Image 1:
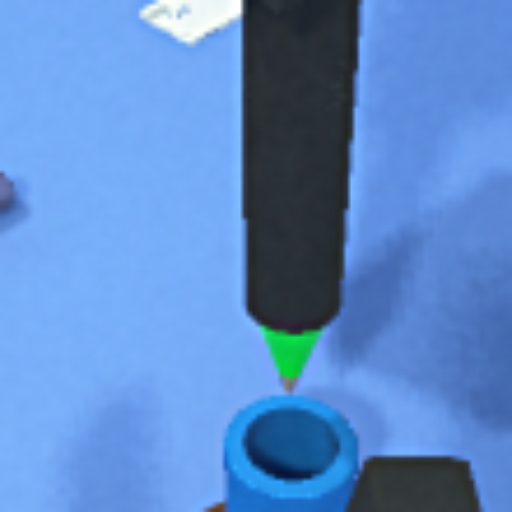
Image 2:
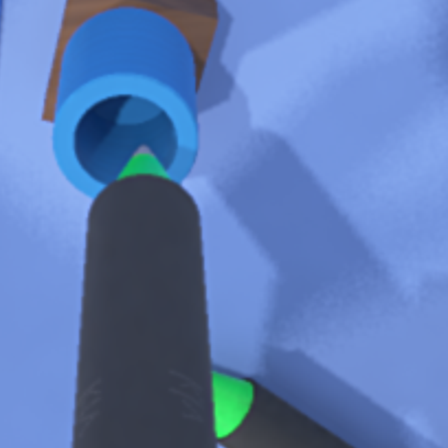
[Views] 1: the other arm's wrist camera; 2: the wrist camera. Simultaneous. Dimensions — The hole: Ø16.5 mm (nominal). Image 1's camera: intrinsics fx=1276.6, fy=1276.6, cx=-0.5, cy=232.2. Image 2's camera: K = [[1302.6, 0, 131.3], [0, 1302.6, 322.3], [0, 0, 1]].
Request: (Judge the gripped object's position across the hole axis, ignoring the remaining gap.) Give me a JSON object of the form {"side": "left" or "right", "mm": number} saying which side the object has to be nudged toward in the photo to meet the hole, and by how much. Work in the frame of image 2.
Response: {"side": "left", "mm": 2.8}

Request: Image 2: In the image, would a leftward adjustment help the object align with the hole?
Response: Yes

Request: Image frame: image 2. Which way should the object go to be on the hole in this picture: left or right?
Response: left

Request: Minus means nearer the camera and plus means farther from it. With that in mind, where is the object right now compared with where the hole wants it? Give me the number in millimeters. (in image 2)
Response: -3.4 mm

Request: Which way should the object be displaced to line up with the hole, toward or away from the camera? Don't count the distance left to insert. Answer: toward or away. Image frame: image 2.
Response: away

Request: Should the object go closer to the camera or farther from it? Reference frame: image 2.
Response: Farther
